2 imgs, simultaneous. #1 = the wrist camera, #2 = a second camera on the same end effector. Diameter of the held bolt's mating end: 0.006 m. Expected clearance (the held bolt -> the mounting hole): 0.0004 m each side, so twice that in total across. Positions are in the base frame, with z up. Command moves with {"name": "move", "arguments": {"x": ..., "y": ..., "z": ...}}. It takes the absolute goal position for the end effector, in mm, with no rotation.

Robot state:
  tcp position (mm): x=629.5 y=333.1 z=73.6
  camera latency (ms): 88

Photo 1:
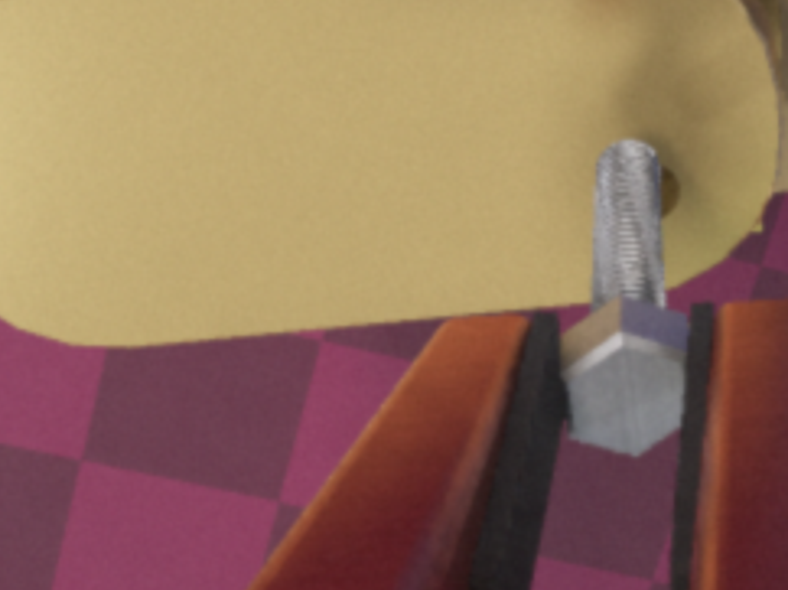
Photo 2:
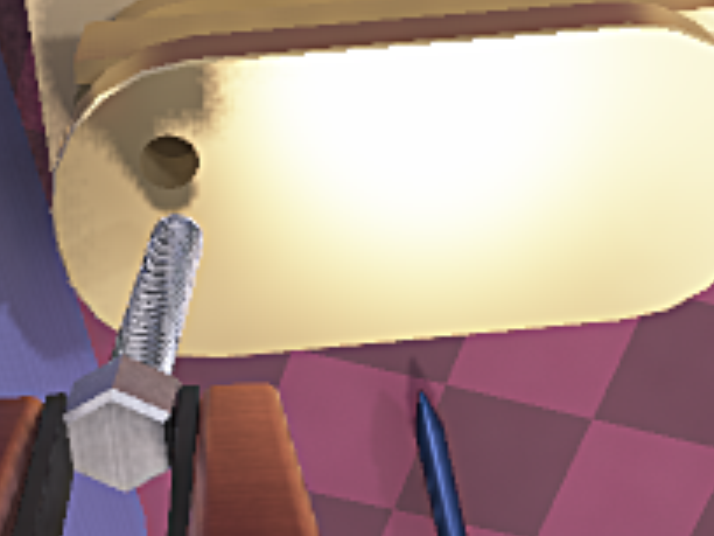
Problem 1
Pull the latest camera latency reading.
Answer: 88 ms
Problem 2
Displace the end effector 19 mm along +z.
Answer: {"name": "move", "arguments": {"x": 629.5, "y": 333.1, "z": 92.6}}
